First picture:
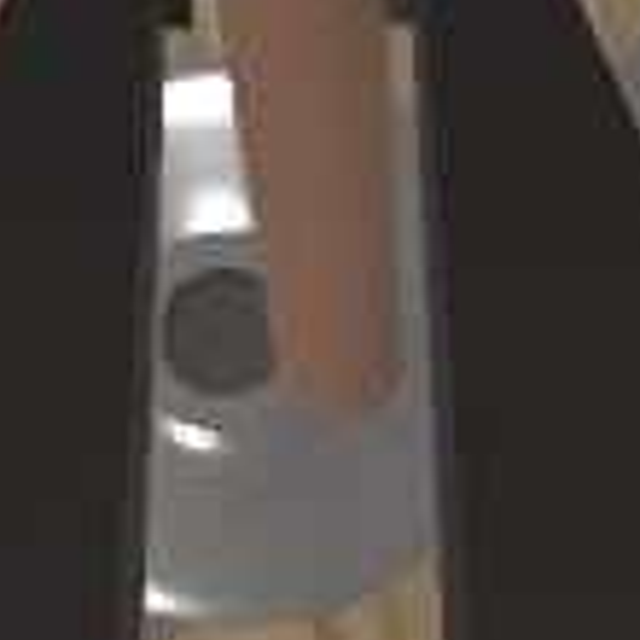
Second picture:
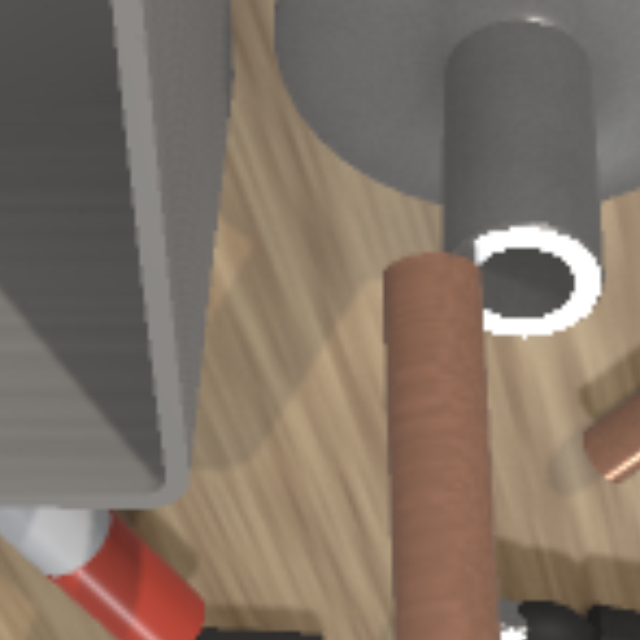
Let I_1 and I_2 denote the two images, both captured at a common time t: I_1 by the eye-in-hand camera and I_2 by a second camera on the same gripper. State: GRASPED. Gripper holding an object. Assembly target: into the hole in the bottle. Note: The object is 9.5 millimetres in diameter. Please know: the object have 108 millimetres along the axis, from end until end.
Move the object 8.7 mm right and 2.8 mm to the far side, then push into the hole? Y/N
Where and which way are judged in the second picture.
No. Tilt the object's rear end 2 degrees left and 17 degrees to the near side, pivoting on its tip. Then make that move, and slide it straight in.
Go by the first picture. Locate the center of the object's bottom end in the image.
(339,365)
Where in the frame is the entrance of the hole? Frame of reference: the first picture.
(225,332)
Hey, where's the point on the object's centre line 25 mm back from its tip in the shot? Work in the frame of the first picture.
(327,254)
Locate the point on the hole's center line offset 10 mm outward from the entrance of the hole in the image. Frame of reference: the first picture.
(221,329)
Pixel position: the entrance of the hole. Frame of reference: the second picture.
(522,283)
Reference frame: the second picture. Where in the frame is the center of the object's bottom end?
(431,275)
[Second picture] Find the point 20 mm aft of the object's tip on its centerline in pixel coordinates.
(440,470)
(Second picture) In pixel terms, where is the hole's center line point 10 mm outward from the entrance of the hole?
(524,360)
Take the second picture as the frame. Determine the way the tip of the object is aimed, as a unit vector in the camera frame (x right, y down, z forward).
[-0.04, -0.96, 0.26]
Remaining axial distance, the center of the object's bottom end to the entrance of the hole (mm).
1.6 mm
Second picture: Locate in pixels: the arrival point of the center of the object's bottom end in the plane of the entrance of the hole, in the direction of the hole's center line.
(431,264)
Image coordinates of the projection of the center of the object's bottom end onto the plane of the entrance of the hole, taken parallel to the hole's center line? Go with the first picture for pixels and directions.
(339,365)
